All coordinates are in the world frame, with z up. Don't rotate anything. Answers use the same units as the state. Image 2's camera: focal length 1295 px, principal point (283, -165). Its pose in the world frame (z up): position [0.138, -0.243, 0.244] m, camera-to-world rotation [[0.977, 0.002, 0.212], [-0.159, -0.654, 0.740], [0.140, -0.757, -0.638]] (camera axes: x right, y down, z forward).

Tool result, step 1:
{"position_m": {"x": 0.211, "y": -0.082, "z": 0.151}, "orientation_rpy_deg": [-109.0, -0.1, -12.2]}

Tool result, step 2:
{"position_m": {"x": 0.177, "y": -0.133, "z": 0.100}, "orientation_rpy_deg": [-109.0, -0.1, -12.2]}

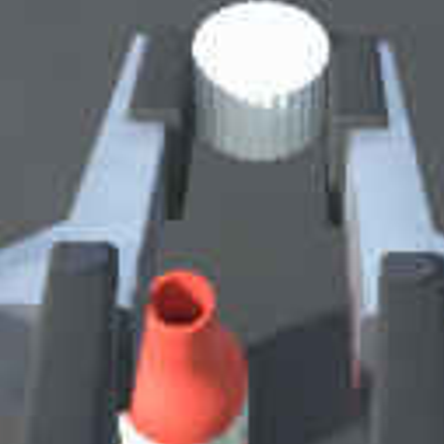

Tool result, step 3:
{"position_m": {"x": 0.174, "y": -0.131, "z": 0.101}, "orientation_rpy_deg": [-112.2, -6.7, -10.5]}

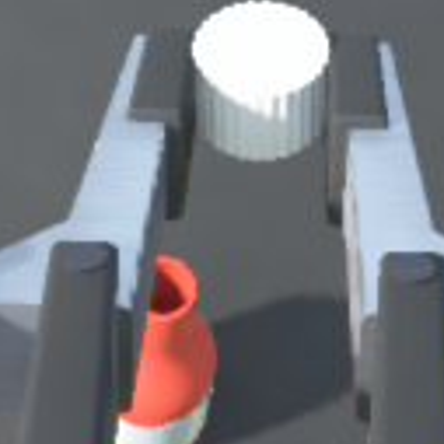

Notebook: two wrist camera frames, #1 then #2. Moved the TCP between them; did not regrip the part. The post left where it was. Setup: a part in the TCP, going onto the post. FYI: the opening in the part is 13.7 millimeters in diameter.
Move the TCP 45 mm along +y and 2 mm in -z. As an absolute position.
{"x": 0.174, "y": -0.086, "z": 0.099}
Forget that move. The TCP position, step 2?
{"x": 0.177, "y": -0.133, "z": 0.100}
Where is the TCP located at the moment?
{"x": 0.174, "y": -0.131, "z": 0.101}
